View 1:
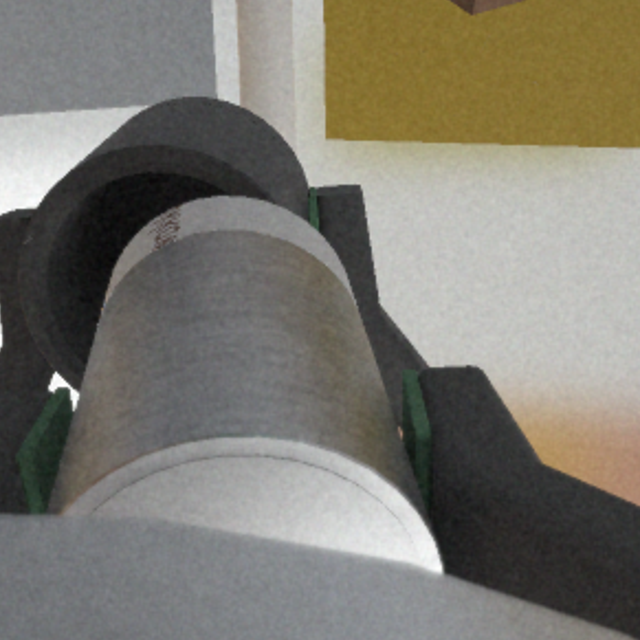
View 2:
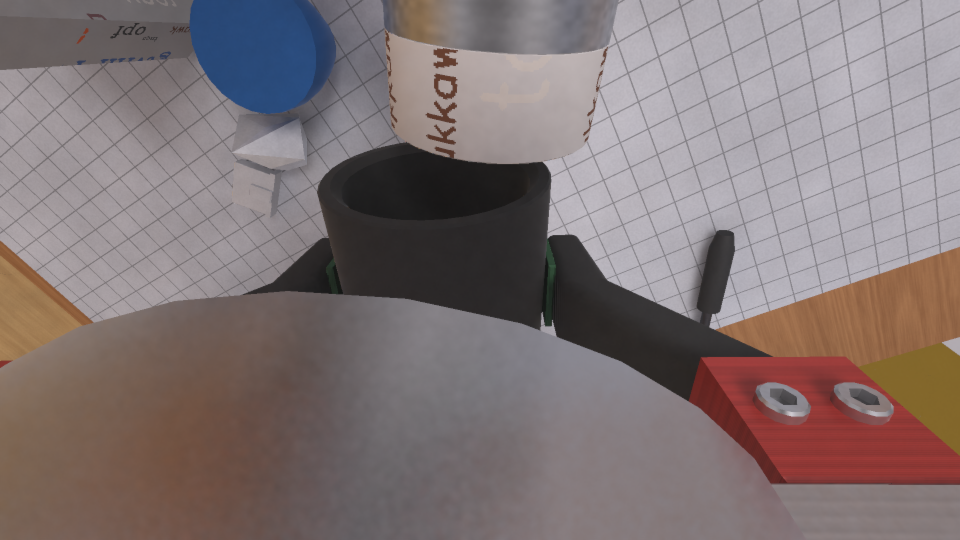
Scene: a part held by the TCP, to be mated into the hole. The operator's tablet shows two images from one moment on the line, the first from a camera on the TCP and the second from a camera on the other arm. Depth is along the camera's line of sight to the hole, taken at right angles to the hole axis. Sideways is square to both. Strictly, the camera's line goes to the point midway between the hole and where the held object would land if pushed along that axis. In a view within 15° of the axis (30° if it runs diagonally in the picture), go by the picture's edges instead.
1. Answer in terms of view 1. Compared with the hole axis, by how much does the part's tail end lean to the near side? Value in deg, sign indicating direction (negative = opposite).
-1
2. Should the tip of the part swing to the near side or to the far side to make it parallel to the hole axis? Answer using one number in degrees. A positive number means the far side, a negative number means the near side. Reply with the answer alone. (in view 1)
1
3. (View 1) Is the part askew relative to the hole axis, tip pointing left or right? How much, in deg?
6° left
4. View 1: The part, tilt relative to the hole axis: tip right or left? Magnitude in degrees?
6° left
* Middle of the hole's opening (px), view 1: [165, 297]
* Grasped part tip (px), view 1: [231, 317]
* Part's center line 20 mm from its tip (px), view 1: [233, 383]
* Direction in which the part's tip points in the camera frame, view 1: [-0.11, -0.51, 0.85]
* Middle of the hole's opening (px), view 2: [435, 172]
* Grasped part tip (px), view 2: [490, 125]
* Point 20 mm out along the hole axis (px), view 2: [425, 50]
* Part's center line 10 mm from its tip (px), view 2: [495, 60]
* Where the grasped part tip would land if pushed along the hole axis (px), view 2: [490, 173]
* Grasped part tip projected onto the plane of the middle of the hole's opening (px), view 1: [236, 297]
